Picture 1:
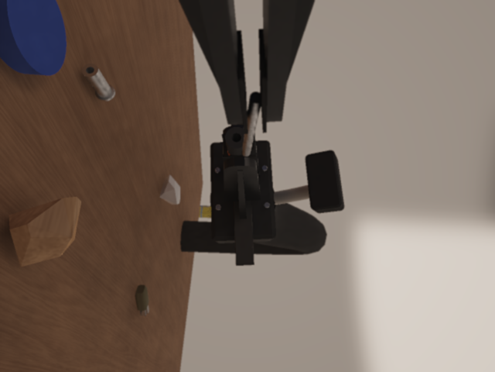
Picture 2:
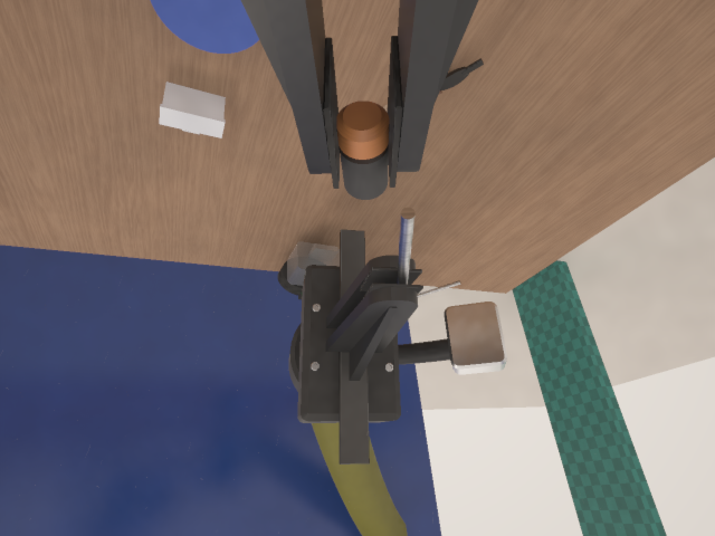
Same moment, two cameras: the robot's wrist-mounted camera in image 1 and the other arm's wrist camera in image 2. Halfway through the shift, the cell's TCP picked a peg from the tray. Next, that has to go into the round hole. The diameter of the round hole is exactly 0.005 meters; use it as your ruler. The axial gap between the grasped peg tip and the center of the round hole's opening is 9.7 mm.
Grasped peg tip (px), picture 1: [246, 152]
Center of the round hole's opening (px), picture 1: [236, 137]
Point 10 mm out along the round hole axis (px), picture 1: [235, 129]
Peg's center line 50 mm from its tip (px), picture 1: [255, 101]
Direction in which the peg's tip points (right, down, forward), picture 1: [-0.06, 0.21, 0.98]
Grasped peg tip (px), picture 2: [407, 213]
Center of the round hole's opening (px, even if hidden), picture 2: [365, 181]
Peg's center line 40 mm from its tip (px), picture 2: [402, 276]
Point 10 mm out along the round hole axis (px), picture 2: [367, 201]
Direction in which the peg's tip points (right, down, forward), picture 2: [-0.06, -0.46, -0.89]
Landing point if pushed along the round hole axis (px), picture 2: [410, 193]
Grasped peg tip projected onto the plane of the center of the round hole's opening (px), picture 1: [246, 158]

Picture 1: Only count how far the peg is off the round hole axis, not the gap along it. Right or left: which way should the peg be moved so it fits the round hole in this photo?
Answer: left

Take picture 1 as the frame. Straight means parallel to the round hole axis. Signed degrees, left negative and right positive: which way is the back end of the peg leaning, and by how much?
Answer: +3°

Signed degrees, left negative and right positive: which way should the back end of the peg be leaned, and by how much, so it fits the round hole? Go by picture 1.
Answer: -3°

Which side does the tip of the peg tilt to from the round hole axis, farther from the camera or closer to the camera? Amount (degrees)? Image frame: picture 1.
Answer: 0°

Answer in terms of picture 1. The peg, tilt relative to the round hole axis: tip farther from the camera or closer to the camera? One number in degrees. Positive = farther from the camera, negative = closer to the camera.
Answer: 0

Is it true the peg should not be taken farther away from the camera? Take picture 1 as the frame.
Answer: No

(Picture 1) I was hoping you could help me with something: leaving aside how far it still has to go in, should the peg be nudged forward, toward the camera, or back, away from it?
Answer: back

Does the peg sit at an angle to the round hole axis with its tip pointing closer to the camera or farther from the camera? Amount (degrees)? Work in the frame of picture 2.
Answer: Farther, 3°

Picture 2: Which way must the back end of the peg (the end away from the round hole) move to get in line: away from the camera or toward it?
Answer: Away from the camera

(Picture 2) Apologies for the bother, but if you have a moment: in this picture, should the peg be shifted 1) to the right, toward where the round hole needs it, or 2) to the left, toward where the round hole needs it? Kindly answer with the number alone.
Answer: 2
